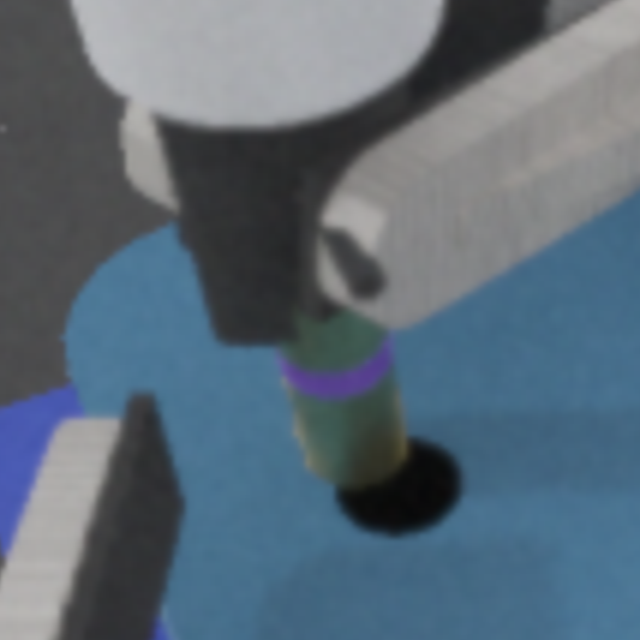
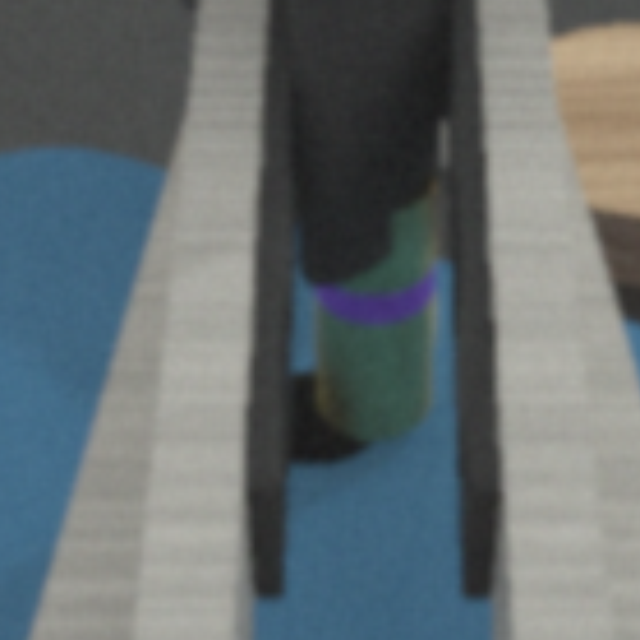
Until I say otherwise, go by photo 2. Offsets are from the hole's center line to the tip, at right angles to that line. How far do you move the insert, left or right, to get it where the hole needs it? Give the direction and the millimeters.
4 mm left
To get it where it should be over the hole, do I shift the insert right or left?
left
